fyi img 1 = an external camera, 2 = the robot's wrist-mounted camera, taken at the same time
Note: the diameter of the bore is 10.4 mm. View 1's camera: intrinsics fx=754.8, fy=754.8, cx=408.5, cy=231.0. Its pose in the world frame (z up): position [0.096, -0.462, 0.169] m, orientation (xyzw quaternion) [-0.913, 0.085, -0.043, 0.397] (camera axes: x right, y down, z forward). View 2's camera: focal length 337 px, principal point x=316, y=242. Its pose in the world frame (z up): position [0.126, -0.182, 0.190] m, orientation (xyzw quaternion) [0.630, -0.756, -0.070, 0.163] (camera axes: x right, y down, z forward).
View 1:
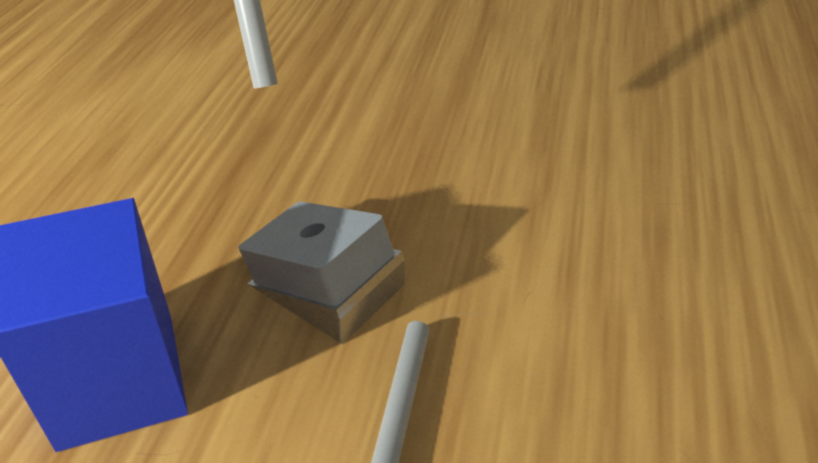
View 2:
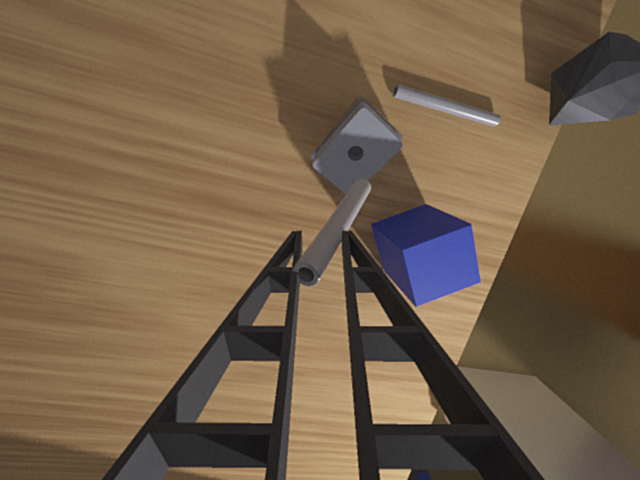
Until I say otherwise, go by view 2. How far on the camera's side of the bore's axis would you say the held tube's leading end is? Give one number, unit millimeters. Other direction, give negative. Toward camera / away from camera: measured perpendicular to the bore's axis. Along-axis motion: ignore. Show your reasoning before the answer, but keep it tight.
View 2: tip at x=362, y=186, bore at x=355, y=153
View 1: tip at x=265, y=85, bore at x=312, y=230
Let g be the gap along the axis, d the offset away from view 2's camera, and s the offset to the right in view 2
s ≈ 2.1 mm
In view 2 it looks 16.7 mm out along the axis: 0.33 g + 0.94 d - 0.01 s = 16.7
In view 1 it looks 53.3 mm out along the axis: 0.9 g + 0.05 d - 0.44 s = 53.3
Solving: g = 60.4 mm, d = -3.4 mm
So: 3.4
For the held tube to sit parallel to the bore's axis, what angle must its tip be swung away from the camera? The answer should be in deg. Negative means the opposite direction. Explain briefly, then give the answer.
Tip at x=362, y=186
50 mm back along its center line: x=335, y=228
If it were straight, that would be at x=367, y=242
The difference has a component of 14.6 px toward the camera
At about 2.19 px/mm, that's 14.6 / 2.19 = 6.7 mm
Its rear end leans asin(6.7 / 50) = 8° that way, so its tip points away from the camera
So: -8
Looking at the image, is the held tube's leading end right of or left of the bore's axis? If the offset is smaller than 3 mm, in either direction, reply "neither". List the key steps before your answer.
Tip at x=362, y=186, bore at x=355, y=153
Gap along the axis ≈ 60.8 mm
Pushed straight in, it lands at x=358, y=147
Its miss has a component of 3.2 px right
Scale that way ≈ 1.54 px/mm
Offset = 3.2 / 1.54 = 2.1 mm
So: neither
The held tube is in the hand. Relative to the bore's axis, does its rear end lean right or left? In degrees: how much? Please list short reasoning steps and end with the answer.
Tip at x=362, y=186
50 mm back along its center line: x=335, y=228
If it were straight, that would be at x=367, y=242
The difference has a component of 30.4 px left
At about 2.63 px/mm, that's 30.4 / 2.63 = 11.6 mm
Its rear end leans asin(11.6 / 50) = 13° that way, so its tip points right
So: 13 degrees left
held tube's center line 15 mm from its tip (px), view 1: x=256, y=42
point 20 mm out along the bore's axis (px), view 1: x=294, y=186
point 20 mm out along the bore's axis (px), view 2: x=356, y=164
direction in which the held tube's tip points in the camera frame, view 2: [0.32, -0.45, 0.83]
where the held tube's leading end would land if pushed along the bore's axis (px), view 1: x=321, y=229
